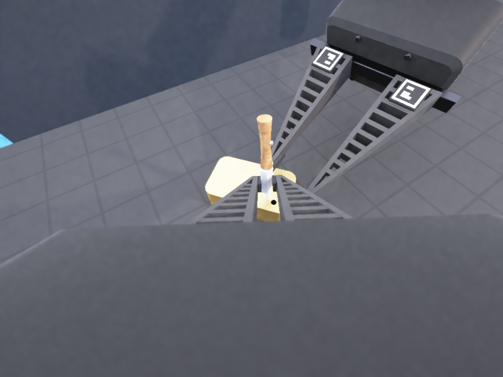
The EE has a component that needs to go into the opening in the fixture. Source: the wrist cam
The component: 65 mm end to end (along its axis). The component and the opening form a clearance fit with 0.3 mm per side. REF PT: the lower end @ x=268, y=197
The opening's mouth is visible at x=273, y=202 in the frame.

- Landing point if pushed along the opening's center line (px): x=267, y=200

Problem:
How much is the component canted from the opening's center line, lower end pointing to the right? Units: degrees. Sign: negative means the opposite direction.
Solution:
3.5

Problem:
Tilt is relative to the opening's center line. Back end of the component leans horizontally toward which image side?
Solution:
Left
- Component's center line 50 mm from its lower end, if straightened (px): x=270, y=152
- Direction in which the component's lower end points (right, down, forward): [0.07, 0.67, 0.74]

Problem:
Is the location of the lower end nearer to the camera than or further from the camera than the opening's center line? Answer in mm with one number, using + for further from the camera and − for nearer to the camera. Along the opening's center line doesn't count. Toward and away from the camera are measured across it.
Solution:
1.5

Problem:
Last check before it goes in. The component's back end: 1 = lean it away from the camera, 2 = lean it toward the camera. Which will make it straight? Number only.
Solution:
2

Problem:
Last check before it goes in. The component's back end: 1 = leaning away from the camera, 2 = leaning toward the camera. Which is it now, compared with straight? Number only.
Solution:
1
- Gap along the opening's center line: 3.2 mm

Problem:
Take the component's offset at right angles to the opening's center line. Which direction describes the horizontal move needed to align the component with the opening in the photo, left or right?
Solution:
Right

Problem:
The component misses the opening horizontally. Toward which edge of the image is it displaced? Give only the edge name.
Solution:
left
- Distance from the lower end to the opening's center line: 4.6 mm
